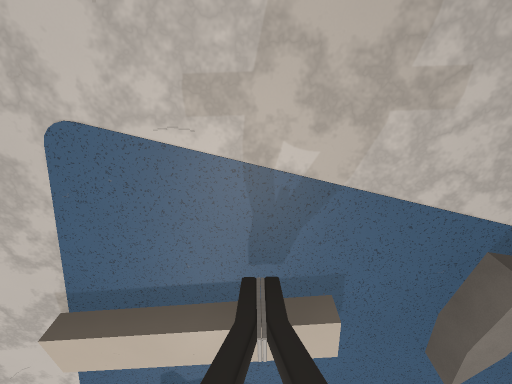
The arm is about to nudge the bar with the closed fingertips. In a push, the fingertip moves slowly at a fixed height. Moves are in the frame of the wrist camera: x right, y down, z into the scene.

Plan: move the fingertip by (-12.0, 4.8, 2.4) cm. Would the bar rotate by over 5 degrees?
Yes.

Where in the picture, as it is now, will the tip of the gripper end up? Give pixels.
(77, 346)
